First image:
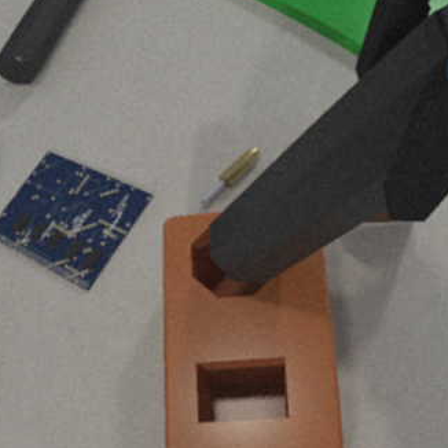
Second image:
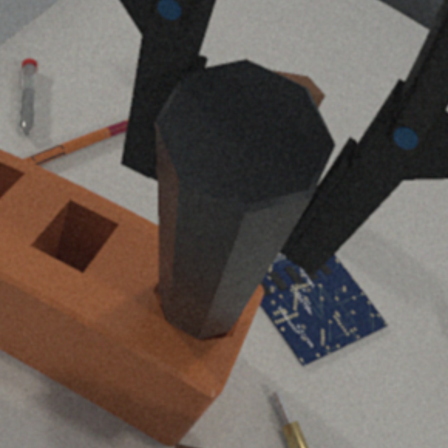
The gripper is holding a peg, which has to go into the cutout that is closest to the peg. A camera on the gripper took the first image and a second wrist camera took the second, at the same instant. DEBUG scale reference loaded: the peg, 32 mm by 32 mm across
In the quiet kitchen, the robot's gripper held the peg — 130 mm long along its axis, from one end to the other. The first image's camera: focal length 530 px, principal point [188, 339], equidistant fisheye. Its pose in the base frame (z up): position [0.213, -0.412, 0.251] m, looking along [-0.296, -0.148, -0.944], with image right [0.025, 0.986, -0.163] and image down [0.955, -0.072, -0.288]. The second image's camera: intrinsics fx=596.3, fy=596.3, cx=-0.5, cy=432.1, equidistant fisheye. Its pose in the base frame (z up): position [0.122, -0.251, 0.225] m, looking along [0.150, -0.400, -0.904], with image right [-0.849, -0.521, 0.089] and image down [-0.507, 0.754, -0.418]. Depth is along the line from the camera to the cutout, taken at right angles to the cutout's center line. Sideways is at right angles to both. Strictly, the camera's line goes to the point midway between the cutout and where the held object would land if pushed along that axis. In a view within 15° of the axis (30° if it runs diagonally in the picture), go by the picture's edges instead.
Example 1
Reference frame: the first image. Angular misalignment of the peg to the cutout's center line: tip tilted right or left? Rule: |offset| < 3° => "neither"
left
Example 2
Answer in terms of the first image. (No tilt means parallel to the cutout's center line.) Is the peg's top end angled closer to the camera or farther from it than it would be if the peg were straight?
It's angled closer to the camera.
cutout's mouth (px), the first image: [234, 256]
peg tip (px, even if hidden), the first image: [244, 247]
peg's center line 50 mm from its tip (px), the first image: [311, 194]
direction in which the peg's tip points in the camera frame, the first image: [-0.36, 0.21, 0.91]
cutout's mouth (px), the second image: [198, 301]
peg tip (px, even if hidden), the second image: [201, 296]
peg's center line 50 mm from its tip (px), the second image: [213, 257]
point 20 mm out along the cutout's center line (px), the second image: [217, 270]
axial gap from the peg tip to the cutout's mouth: 8.0 mm
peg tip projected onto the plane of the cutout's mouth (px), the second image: [194, 308]
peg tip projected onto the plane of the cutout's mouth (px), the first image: [245, 255]
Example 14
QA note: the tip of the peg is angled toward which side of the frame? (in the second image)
Right
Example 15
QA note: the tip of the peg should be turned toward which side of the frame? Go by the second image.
Left
